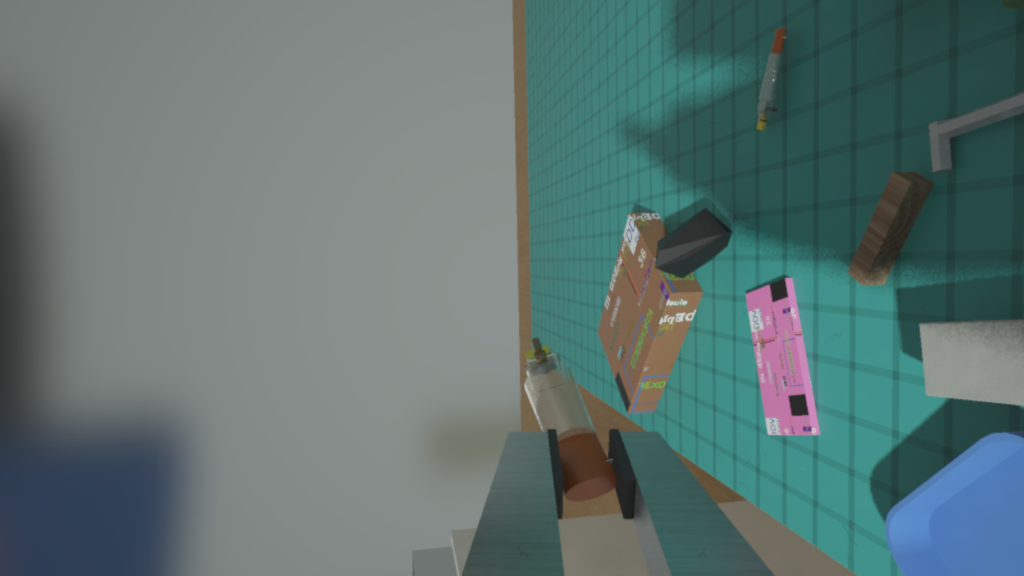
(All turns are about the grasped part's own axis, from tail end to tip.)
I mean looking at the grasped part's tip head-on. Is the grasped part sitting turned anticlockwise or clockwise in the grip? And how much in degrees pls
clockwise, 16°

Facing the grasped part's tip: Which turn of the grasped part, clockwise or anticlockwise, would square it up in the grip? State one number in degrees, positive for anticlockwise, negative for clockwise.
16

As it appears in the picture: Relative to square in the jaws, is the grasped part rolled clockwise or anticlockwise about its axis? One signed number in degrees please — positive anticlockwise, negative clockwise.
16

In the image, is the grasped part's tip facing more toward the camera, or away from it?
away

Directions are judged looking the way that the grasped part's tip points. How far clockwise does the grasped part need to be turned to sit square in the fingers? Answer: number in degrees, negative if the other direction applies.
16
